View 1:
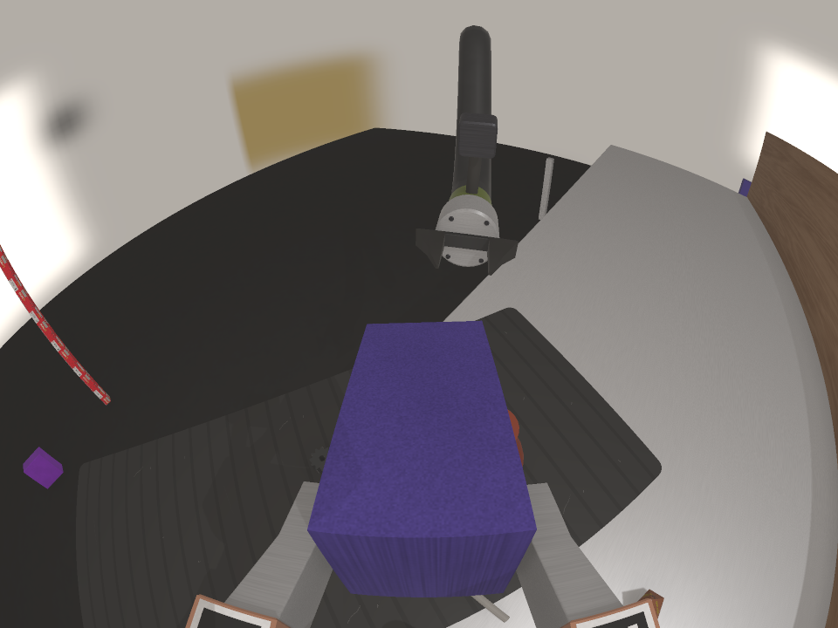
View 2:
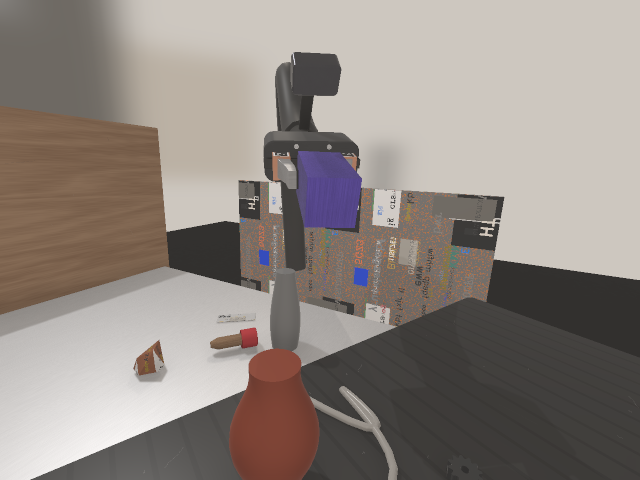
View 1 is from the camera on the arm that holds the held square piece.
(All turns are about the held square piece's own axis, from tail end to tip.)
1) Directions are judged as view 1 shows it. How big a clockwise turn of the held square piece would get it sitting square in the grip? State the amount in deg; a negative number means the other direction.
2

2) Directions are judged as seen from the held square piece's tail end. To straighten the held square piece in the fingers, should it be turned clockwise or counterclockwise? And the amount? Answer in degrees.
Clockwise, 2°

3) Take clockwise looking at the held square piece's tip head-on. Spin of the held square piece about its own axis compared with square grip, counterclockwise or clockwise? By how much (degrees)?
Clockwise, 2°
